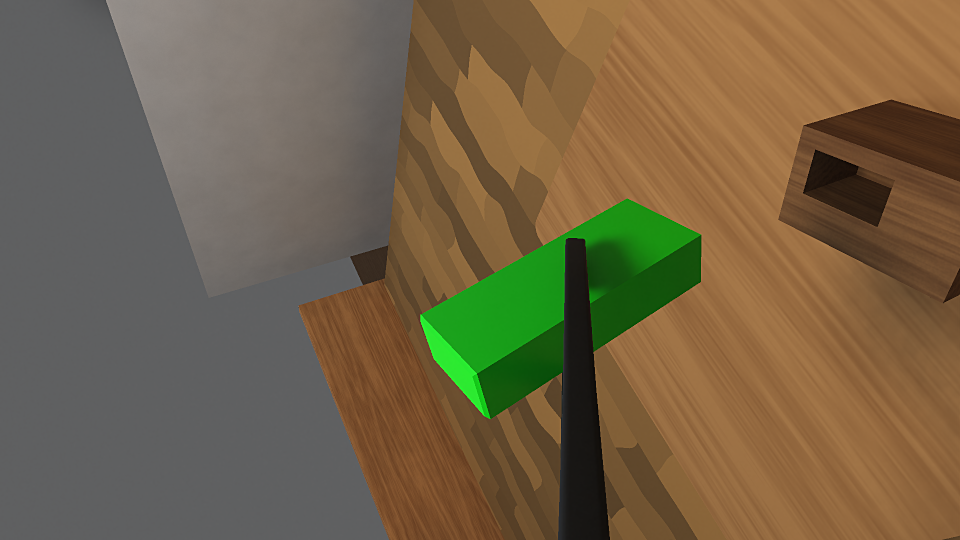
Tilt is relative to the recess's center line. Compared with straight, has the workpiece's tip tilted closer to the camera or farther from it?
Closer to the camera.
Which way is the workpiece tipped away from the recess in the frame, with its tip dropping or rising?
rising
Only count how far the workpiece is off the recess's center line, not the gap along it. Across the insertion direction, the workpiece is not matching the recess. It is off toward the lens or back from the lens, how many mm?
Toward the lens, 3.8 mm.
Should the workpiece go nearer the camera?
No
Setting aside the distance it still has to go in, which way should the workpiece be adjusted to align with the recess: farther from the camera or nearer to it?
Farther
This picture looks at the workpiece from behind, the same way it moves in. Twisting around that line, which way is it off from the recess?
Counterclockwise.
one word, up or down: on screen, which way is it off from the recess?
up
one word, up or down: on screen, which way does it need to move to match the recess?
down
